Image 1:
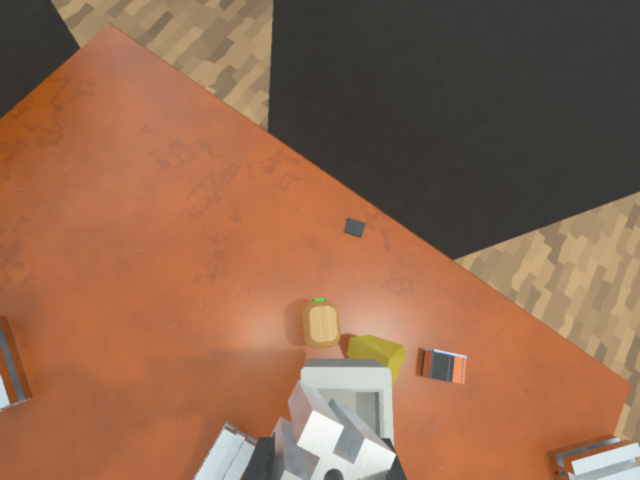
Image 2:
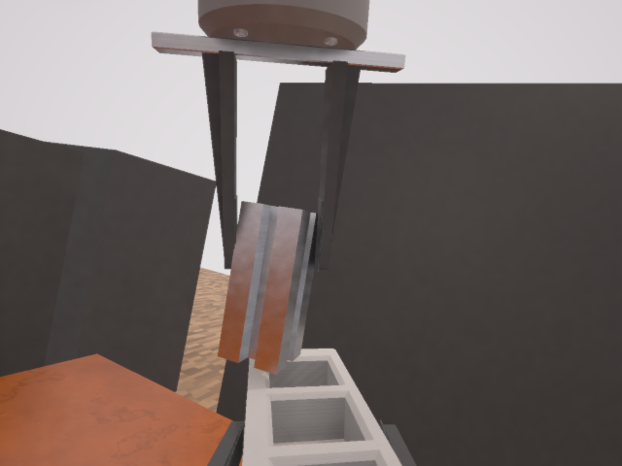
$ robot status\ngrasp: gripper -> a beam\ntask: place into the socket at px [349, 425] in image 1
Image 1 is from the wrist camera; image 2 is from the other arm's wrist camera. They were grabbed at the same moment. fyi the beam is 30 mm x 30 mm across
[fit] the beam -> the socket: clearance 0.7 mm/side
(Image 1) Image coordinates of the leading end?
[310, 422]
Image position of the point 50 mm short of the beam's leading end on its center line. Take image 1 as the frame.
[324, 456]
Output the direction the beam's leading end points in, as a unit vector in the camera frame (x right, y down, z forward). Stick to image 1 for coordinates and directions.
[-0.12, 0.23, 0.97]
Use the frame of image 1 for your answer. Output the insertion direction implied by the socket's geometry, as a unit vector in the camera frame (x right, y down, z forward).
[0.01, 0.23, 0.97]
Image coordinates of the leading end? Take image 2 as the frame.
[261, 355]
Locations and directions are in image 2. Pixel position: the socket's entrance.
[301, 370]
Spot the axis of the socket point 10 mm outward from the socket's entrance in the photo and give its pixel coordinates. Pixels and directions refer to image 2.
[302, 349]
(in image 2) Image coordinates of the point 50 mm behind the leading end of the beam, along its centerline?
[277, 254]
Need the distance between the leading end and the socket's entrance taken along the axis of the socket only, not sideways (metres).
0.0067 m
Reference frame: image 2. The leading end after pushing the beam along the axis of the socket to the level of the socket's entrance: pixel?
[260, 369]
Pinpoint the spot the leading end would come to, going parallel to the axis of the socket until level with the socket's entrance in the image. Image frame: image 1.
[311, 419]
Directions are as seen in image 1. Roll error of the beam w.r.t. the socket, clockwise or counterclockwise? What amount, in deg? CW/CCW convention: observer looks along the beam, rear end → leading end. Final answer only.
Clockwise, 27 deg
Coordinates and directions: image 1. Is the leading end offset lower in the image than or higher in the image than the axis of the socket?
Higher
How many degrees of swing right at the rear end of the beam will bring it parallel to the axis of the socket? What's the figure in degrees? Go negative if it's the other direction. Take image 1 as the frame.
-8
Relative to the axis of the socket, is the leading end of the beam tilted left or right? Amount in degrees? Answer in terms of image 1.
Left, 8 deg
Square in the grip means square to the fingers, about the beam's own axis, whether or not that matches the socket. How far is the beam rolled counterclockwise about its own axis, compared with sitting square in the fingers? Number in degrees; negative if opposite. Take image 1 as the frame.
-27
